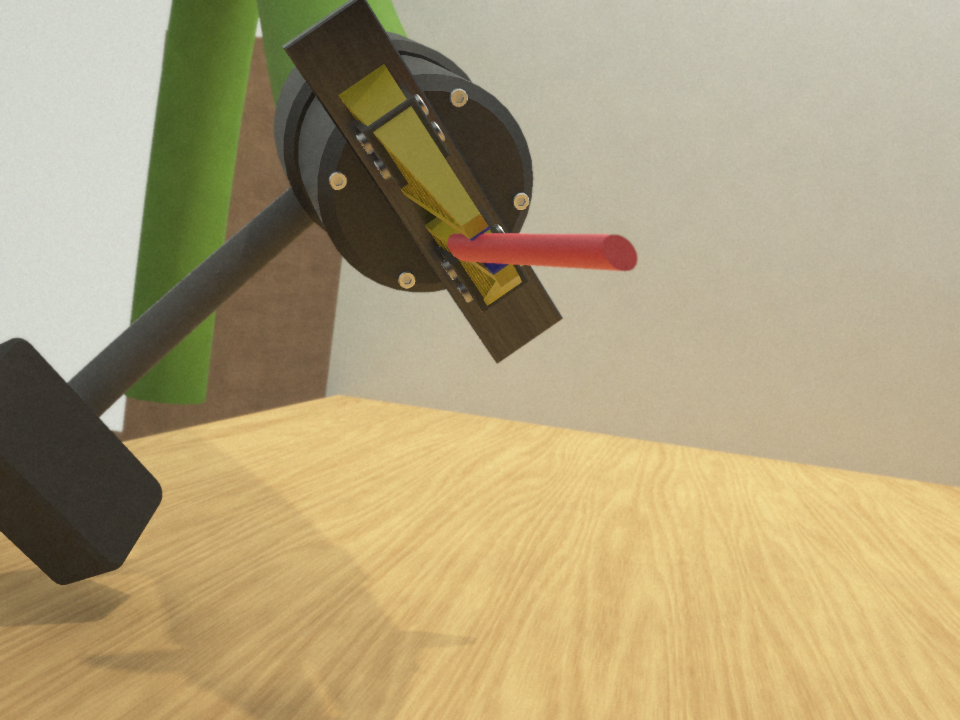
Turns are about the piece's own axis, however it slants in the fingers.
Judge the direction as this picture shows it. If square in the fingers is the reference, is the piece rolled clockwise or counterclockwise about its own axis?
counterclockwise
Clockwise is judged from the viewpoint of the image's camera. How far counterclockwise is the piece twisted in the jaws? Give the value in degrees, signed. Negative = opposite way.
18.2
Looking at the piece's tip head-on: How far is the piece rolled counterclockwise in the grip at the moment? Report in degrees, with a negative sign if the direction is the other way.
18.2
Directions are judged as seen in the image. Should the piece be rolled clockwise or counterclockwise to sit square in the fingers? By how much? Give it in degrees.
18.2° clockwise
